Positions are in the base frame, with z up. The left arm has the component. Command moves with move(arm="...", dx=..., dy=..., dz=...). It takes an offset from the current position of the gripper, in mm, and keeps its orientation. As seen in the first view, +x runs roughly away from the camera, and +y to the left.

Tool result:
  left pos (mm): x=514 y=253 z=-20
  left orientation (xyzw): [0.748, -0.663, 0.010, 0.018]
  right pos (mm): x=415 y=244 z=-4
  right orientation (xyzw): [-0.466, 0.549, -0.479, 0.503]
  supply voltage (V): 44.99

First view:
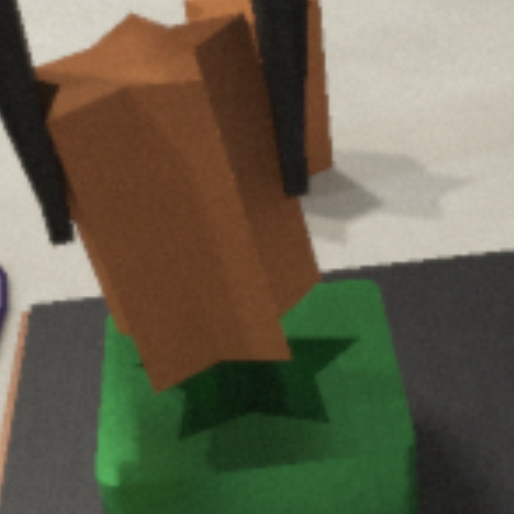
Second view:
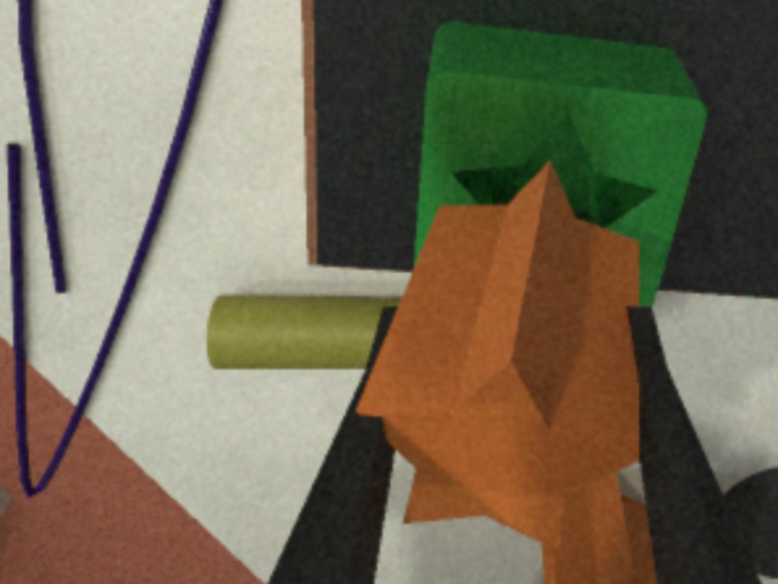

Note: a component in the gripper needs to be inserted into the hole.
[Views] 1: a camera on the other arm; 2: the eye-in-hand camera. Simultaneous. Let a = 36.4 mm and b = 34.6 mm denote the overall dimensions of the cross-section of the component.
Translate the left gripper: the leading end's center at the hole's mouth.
move(arm="left", dx=2, dy=-4, dz=-12)
